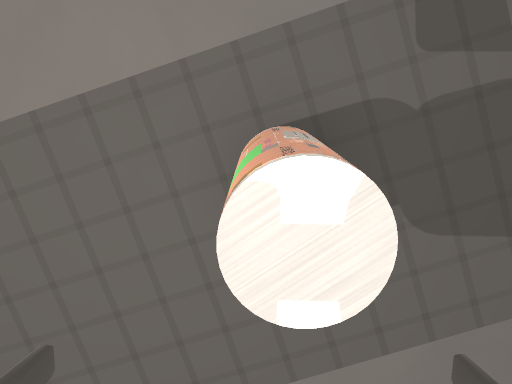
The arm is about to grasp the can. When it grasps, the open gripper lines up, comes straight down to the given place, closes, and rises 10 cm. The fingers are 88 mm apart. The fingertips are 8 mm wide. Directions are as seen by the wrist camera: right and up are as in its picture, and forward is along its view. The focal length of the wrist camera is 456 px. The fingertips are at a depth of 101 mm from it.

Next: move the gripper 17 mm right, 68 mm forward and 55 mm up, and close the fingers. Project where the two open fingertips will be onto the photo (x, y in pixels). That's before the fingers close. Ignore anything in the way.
[182, 143] and [419, 148]

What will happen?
It slips out as the fingers close.

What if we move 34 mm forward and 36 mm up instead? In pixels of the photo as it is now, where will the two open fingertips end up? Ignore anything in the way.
[105, 194] and [402, 201]

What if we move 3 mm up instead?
[54, 343] and [452, 352]

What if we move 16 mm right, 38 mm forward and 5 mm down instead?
[163, 330] and [453, 337]
